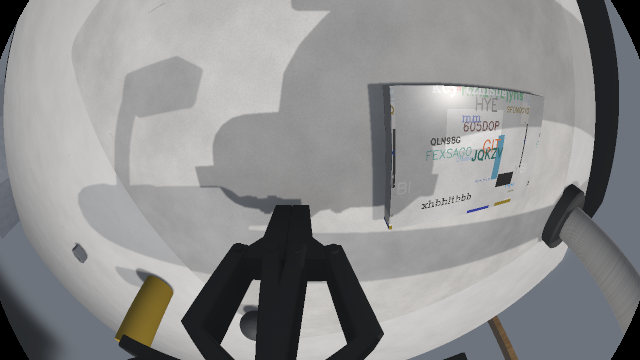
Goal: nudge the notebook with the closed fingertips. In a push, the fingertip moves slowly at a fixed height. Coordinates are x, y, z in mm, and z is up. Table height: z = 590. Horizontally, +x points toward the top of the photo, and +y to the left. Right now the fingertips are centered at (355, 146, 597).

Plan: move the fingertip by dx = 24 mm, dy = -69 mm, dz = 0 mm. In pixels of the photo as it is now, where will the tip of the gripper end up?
(415, 177)

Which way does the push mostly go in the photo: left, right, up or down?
right

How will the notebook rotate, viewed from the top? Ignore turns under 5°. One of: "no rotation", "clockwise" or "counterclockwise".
no rotation

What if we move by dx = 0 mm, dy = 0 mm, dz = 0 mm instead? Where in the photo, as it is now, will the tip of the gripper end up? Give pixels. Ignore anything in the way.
(293, 216)

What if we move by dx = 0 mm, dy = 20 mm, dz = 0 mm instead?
(259, 215)
